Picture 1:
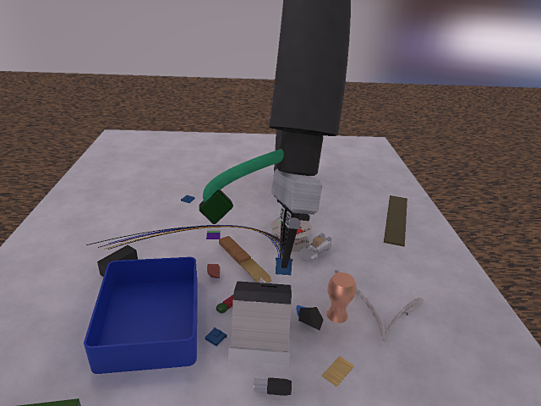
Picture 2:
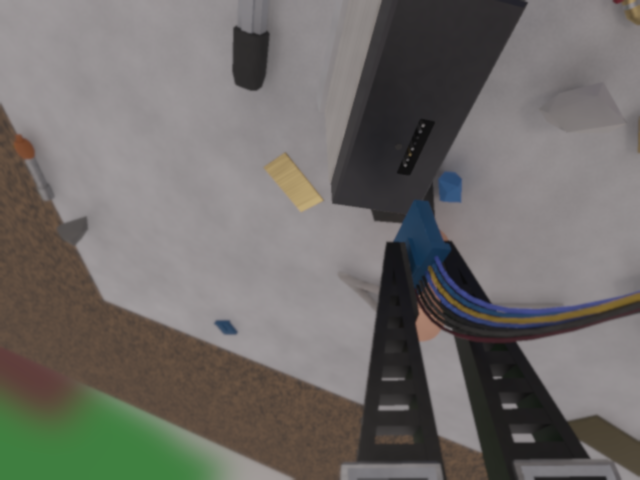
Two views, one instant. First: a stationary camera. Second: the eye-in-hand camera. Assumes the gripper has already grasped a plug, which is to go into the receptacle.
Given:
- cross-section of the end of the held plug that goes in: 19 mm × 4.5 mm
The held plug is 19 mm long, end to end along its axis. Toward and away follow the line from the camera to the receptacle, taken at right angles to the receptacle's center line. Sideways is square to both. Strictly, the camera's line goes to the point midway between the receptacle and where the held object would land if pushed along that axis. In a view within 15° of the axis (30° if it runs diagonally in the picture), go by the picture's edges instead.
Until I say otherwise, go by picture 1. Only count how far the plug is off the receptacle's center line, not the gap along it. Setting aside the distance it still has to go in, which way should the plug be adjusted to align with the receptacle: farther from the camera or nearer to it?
Nearer
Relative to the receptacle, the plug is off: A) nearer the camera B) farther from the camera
B
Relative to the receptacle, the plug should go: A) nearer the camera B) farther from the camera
A
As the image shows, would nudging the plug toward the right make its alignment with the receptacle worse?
Yes
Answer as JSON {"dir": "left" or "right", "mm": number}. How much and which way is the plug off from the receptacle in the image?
{"dir": "right", "mm": 16}
